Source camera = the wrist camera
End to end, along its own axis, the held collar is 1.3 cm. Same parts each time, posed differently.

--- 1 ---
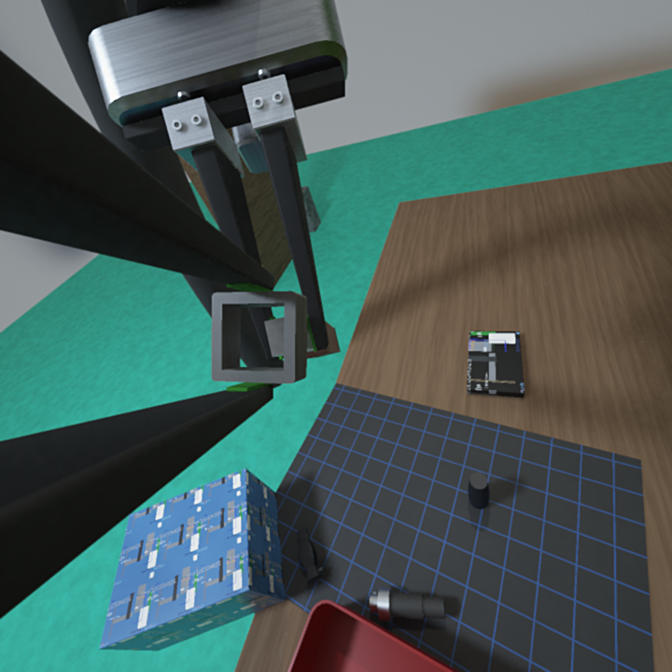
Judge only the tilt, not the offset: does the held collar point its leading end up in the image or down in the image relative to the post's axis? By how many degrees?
up, 2.0°
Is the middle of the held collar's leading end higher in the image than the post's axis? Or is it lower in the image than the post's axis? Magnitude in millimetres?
lower, 1 mm
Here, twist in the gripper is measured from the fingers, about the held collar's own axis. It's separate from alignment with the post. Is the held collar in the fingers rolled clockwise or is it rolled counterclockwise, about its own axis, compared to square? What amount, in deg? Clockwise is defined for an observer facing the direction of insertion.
0.0°
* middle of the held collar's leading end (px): [268, 337]
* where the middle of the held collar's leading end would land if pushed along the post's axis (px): [272, 337]

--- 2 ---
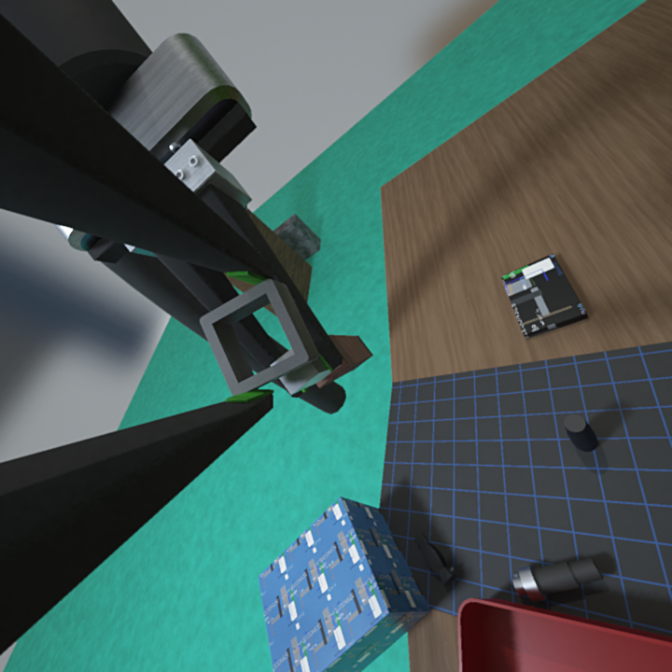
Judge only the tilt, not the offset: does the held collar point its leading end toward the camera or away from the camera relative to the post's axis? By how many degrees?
toward, 0.4°
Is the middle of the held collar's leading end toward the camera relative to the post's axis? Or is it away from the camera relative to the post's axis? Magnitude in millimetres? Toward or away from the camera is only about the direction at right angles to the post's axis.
away, 6 mm
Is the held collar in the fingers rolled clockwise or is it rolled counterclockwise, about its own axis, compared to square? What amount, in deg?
counterclockwise, 26.7°
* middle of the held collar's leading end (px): [268, 338]
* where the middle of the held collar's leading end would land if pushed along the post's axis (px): [276, 338]

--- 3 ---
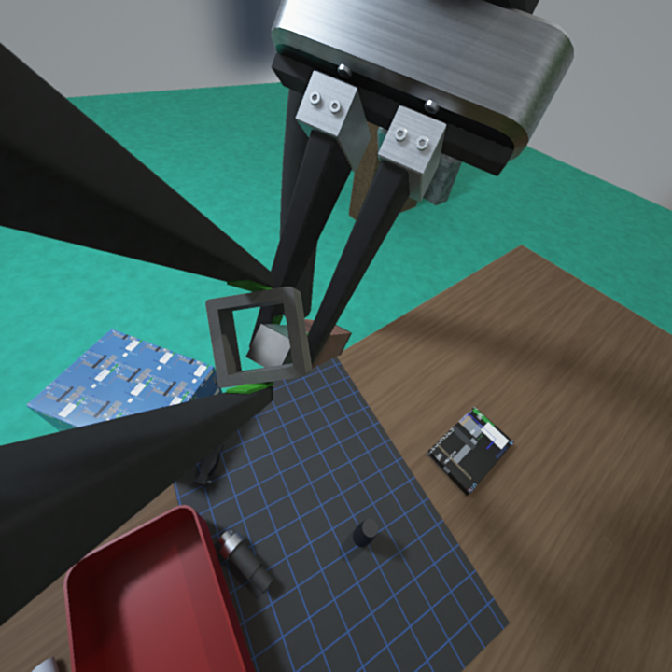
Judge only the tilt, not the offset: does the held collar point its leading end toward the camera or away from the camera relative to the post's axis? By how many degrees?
away, 4.6°
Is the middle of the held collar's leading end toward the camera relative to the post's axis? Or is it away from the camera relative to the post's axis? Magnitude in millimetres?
toward, 1 mm
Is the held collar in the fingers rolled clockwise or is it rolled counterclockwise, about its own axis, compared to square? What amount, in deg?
counterclockwise, 8.7°
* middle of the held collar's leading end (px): [266, 336]
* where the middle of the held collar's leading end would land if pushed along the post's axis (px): [269, 336]

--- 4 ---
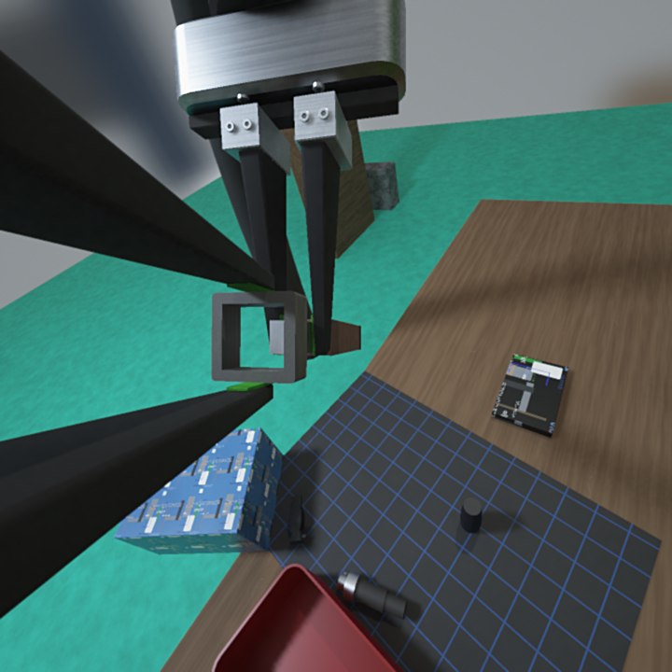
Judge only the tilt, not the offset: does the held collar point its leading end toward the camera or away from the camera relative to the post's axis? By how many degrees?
0.0°
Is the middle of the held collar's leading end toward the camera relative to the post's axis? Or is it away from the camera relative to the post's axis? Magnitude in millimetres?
0 mm
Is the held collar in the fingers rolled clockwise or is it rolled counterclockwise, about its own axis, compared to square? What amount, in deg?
0.0°
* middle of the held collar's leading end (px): [268, 337]
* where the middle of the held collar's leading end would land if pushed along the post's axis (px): [285, 337]

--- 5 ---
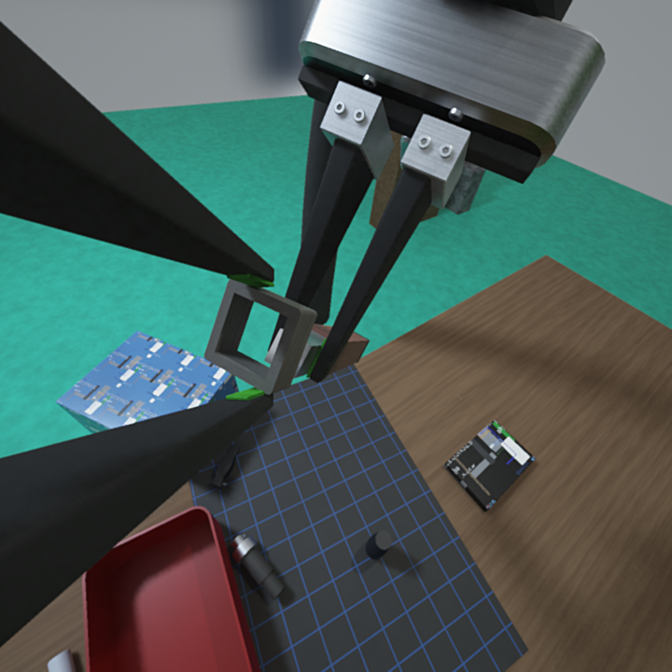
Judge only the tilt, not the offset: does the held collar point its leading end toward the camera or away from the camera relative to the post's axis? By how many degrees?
toward, 8.6°
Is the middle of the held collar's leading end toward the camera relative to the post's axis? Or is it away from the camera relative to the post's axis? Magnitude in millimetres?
away, 5 mm
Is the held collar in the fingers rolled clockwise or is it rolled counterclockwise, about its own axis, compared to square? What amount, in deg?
clockwise, 23.0°
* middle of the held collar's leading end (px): [270, 335]
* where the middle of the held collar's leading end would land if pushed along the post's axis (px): [275, 335]

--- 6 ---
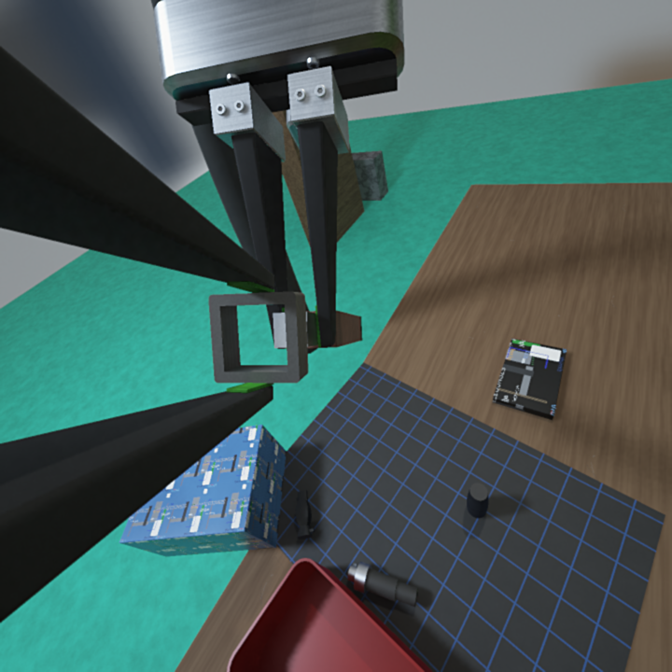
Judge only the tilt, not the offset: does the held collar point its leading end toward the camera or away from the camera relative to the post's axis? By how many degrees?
away, 2.6°
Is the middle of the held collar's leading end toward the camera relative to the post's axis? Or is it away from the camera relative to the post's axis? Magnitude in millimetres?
away, 5 mm
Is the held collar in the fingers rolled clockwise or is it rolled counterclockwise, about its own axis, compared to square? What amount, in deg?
counterclockwise, 1.3°
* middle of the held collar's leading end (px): [267, 335]
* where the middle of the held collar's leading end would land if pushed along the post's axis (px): [280, 334]

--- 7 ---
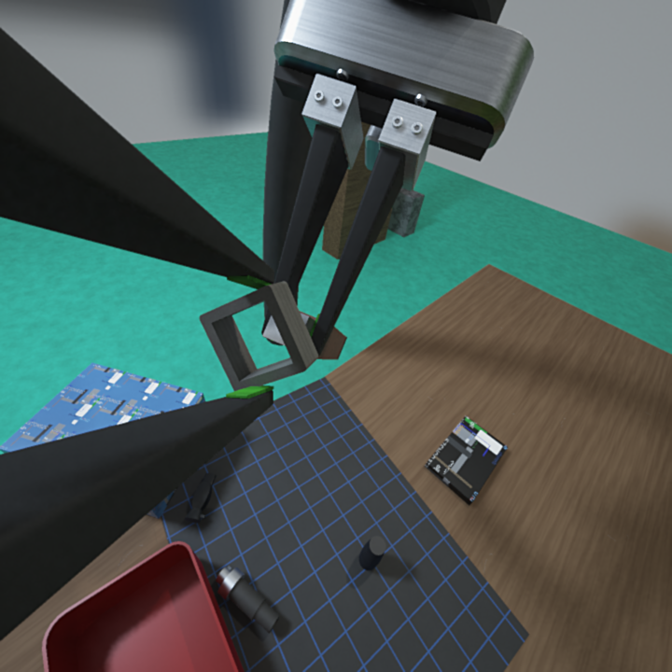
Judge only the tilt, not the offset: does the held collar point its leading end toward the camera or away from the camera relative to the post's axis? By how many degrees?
toward, 3.9°
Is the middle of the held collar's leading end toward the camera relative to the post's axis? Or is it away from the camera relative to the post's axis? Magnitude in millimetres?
away, 3 mm
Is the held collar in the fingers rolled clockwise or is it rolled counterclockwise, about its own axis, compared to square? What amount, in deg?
counterclockwise, 19.1°
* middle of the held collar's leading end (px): [268, 333]
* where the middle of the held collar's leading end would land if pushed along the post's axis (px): [275, 334]

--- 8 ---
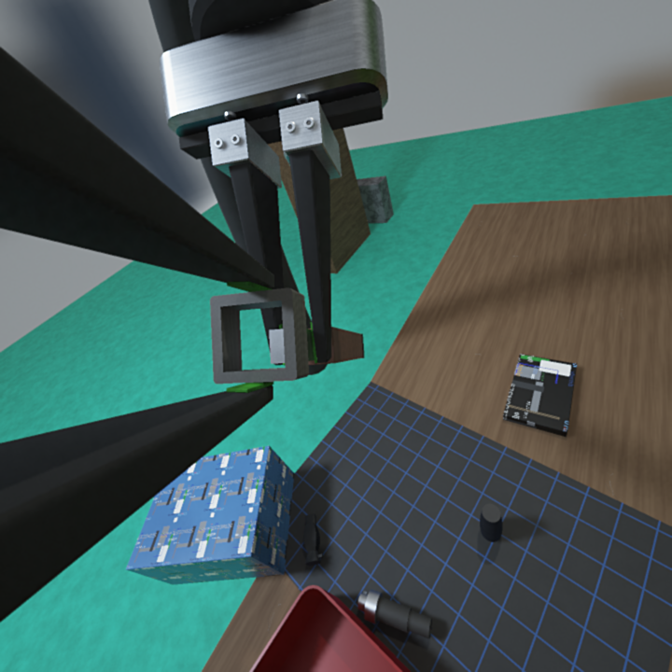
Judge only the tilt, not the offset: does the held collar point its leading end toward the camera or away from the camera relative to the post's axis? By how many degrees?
0.0°
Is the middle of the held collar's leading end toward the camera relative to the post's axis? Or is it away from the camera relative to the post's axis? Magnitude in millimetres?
0 mm
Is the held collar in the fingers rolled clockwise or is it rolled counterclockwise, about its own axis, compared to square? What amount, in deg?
counterclockwise, 4.4°
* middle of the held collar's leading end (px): [268, 338]
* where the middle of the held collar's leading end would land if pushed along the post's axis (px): [285, 339]
